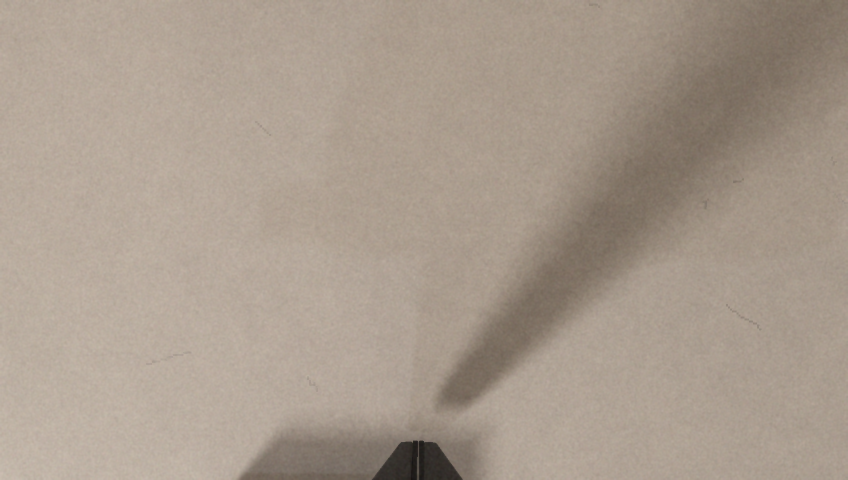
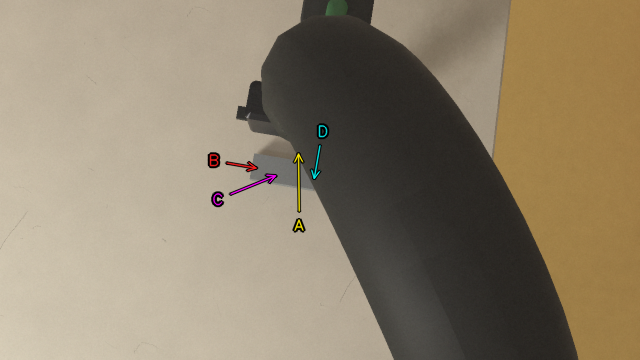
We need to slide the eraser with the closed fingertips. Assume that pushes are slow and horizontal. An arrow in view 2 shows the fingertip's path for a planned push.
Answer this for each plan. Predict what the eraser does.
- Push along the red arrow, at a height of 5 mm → It slides along with almost no turn.
